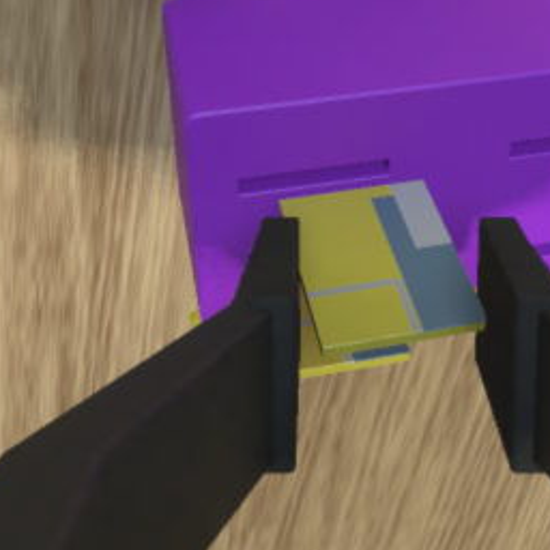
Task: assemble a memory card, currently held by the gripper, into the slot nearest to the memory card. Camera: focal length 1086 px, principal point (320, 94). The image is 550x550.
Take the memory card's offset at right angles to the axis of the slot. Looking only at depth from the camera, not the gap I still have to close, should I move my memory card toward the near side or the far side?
Toward the near side.

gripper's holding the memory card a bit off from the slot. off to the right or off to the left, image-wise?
to the right

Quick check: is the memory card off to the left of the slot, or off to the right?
It's off to the right.

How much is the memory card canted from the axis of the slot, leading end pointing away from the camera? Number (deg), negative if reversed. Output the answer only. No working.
-0.2
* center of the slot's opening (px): (315, 177)
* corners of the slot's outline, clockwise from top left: (239, 180), (389, 160), (388, 175), (239, 195)
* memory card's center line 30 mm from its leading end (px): (402, 328)
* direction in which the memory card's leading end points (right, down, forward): [-0.22, -0.56, 0.80]
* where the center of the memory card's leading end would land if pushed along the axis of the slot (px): (345, 177)
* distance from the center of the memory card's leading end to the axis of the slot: 5.3 mm
